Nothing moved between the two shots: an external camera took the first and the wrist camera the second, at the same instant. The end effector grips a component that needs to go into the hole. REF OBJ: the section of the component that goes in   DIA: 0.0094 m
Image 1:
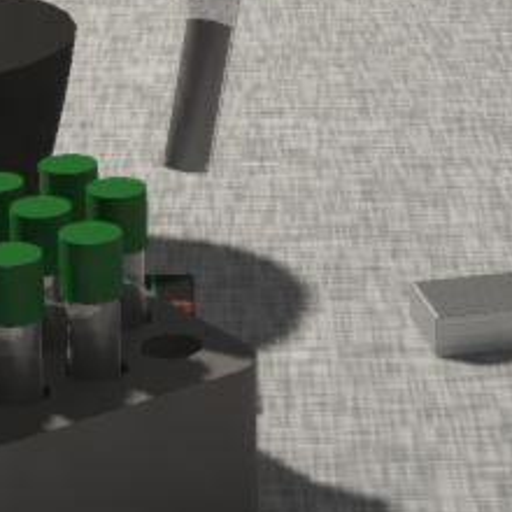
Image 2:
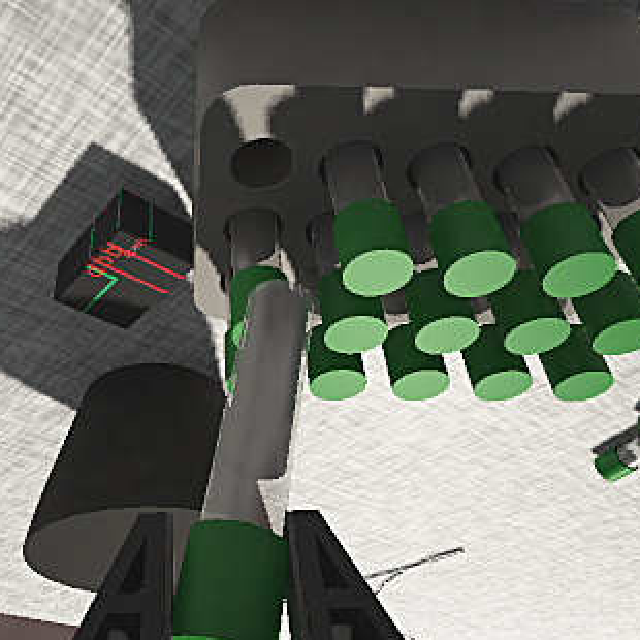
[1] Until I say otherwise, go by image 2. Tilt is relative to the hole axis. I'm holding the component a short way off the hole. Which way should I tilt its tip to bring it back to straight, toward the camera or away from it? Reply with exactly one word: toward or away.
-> toward
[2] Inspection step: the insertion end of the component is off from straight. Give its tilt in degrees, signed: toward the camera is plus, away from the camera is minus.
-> -3°
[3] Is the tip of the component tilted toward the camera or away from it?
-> away
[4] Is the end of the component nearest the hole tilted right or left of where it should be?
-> right
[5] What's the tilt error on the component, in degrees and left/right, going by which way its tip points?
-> 13° right
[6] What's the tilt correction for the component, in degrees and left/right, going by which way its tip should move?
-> 13° left
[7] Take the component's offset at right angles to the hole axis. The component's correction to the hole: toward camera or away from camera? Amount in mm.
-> Away from camera, 5.3 mm.
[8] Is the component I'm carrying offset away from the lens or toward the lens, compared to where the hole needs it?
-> It's offset toward the lens.
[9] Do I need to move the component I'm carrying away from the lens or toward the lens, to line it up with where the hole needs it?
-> I need to move it away from the lens.
